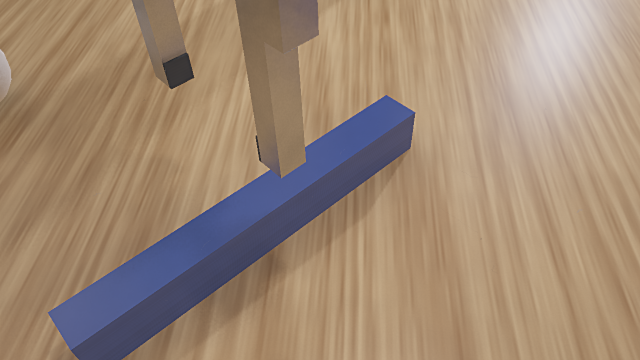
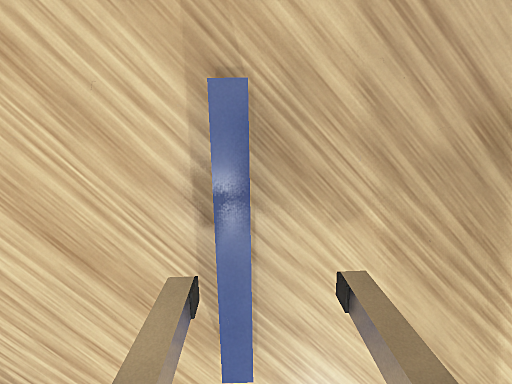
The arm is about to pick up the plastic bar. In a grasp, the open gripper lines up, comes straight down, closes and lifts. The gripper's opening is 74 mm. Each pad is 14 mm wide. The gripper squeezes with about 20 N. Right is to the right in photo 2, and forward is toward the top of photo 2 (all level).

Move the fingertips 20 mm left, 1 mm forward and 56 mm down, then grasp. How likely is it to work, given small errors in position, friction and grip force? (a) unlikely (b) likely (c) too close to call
b

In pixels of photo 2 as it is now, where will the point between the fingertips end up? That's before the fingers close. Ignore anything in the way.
[235, 242]

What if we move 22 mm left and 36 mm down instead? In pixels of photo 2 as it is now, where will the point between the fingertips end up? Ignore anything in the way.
[231, 255]

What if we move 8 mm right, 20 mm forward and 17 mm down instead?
[280, 237]

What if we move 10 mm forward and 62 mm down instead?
[262, 227]

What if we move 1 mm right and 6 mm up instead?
[271, 292]
